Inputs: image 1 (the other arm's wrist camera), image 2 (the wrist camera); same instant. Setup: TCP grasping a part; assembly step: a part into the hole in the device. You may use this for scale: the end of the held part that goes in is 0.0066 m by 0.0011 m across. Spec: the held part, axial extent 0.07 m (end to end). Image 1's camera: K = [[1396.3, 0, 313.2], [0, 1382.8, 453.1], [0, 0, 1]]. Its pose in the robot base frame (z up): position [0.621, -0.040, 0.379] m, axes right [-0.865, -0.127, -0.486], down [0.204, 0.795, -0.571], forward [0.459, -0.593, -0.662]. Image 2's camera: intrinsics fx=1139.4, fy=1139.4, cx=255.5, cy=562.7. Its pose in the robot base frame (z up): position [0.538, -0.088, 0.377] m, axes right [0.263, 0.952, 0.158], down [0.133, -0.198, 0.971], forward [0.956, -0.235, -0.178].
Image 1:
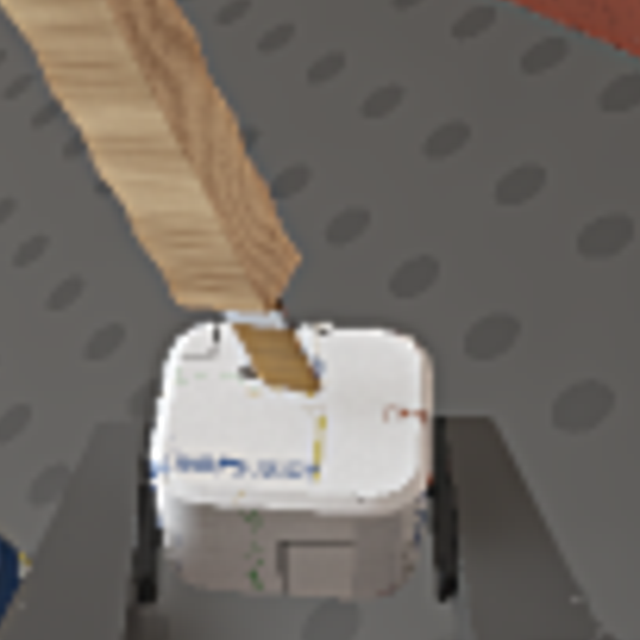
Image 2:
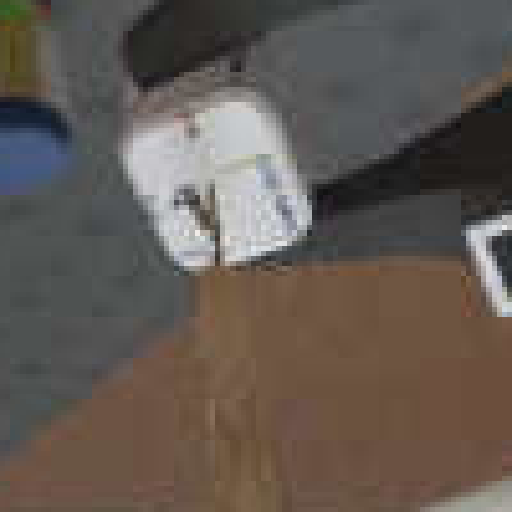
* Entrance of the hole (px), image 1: [278, 373]
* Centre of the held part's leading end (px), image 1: [293, 386]
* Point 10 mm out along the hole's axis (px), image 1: [275, 301]
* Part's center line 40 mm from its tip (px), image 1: [108, 34]
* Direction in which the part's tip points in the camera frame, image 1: [0.32, 0.60, 0.73]
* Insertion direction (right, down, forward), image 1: [0.00, 0.60, 0.80]
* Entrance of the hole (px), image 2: [198, 209]
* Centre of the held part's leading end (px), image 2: [211, 199]
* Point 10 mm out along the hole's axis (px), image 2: [197, 253]
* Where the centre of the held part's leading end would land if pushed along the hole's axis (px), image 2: [211, 194]
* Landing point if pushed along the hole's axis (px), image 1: [293, 395]

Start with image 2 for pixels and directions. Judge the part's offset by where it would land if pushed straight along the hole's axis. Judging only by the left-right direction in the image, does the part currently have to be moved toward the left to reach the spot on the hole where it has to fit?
Yes

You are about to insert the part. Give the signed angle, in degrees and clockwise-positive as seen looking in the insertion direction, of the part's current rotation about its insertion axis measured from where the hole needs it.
+21°

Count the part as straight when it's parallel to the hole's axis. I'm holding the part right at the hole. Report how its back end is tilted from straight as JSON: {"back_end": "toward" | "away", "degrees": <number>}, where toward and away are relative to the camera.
{"back_end": "away", "degrees": 18}

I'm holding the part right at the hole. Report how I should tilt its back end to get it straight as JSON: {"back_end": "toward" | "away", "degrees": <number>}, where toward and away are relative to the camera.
{"back_end": "toward", "degrees": 18}

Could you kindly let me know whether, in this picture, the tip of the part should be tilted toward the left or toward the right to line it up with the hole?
The tip should be tilted toward the right.

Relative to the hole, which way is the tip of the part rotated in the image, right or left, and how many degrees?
Left, 7 degrees

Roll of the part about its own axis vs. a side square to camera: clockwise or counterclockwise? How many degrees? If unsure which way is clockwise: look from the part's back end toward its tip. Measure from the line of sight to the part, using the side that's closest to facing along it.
Hard to tell from this view: somewhere between 27° clockwise and 3° counterclockwise. I'd look again from closer, or from another side.

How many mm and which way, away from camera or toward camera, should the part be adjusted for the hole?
3 mm away from the camera.

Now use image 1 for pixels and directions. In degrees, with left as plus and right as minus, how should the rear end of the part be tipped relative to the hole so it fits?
-19°

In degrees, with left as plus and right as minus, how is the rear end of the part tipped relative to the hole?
+19°

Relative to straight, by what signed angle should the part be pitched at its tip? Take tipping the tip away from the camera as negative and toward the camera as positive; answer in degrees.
-3°

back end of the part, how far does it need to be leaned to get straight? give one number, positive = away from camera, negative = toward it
-3°
